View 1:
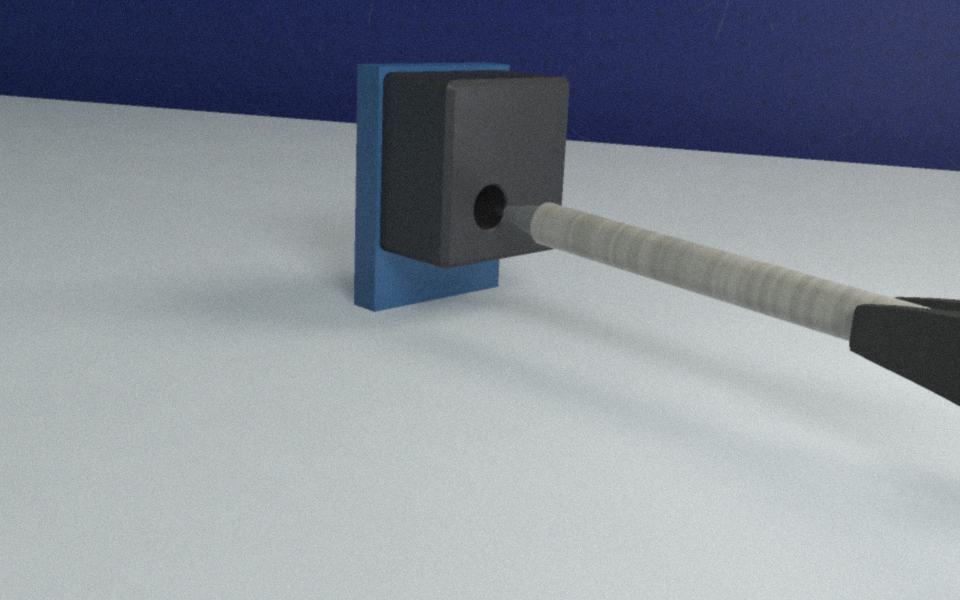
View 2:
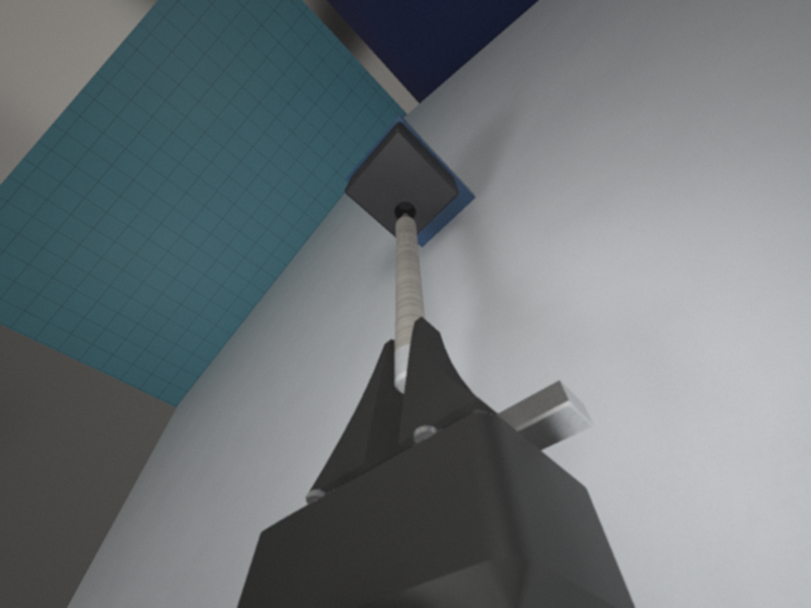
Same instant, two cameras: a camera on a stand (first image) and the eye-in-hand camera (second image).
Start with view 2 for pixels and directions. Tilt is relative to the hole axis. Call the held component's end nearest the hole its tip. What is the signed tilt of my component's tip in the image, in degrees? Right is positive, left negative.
-2°
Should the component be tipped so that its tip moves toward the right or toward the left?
Its tip should move toward the right.
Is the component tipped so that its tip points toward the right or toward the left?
Its tip points toward the left.
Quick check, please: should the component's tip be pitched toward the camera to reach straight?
No
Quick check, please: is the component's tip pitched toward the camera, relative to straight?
Yes
